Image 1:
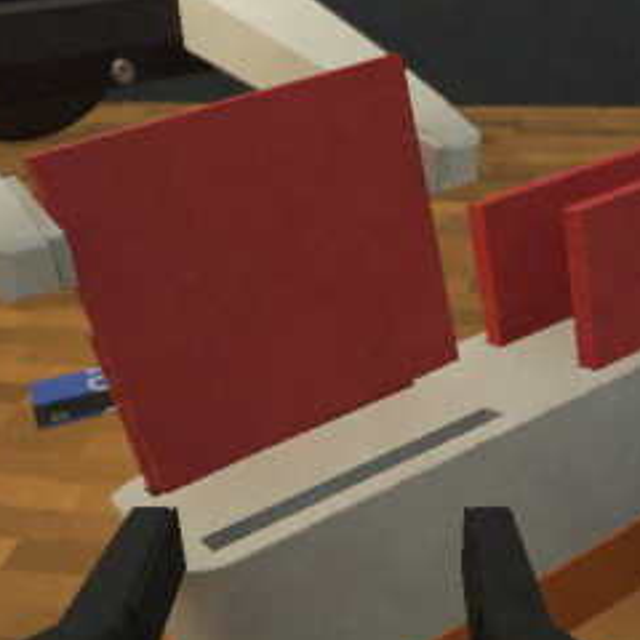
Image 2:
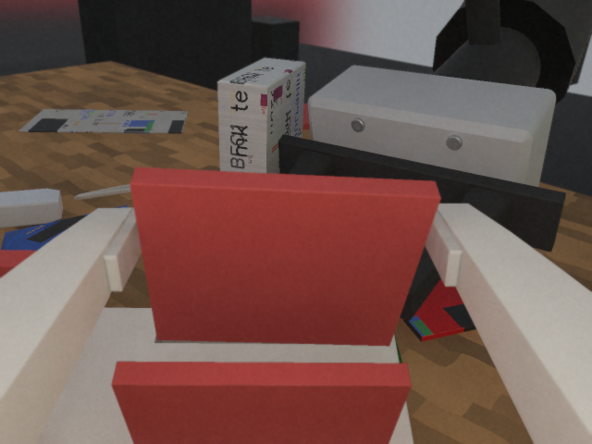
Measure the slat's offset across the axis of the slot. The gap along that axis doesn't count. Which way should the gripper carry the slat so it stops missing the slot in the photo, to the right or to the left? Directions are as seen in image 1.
It should carry it to the right.
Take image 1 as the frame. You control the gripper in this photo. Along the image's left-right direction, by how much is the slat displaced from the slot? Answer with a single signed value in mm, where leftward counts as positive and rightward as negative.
+4.9 mm
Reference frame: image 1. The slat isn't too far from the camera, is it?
Yes, it is.
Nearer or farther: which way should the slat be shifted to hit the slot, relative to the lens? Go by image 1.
Nearer
